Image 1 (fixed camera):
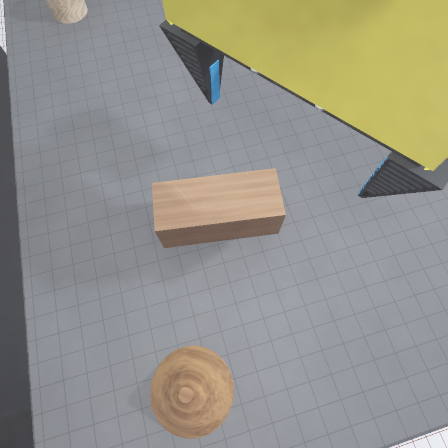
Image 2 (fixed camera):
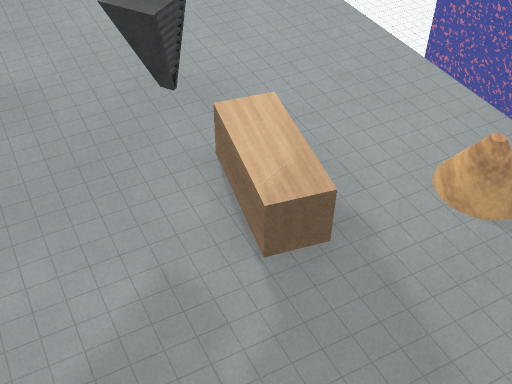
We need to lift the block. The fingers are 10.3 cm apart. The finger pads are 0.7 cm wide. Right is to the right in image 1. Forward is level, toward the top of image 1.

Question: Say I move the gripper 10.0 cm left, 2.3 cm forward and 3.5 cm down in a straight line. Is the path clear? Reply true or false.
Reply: true
